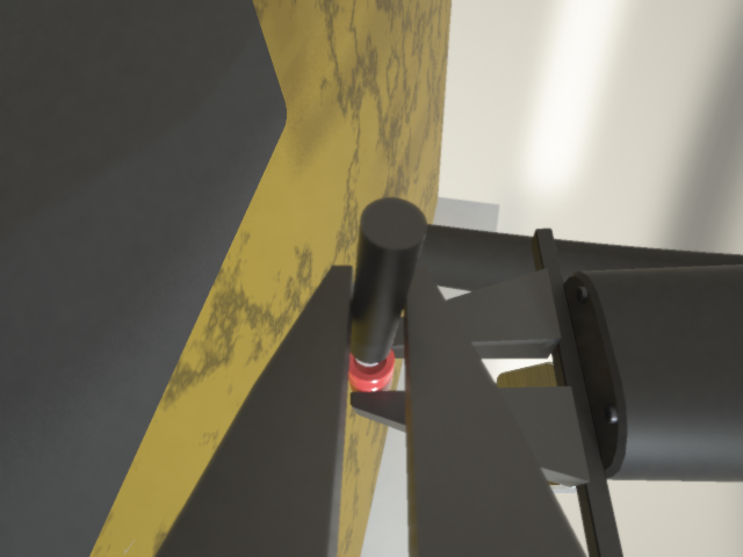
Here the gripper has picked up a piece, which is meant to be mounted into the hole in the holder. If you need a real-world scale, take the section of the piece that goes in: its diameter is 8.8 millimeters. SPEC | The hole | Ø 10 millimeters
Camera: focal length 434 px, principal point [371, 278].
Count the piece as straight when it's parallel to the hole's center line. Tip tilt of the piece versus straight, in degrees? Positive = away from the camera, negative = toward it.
-3°
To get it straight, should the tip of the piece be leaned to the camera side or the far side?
Lean it 3° to the far side.
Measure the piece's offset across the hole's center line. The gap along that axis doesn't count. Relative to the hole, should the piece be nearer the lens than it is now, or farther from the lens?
Farther
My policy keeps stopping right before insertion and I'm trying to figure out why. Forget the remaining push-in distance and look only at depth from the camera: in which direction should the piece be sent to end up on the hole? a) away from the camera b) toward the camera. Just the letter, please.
a
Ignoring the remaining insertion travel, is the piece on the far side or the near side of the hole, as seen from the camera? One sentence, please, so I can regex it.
It is on the near side.
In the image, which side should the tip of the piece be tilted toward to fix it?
Right
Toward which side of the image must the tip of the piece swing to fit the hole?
Right
